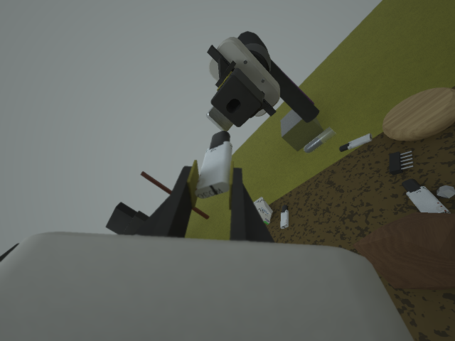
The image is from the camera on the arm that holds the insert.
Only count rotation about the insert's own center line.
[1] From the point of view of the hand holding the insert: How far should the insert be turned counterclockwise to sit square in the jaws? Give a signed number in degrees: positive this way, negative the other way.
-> -26

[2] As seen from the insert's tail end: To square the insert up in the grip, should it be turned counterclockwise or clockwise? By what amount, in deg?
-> 26° clockwise
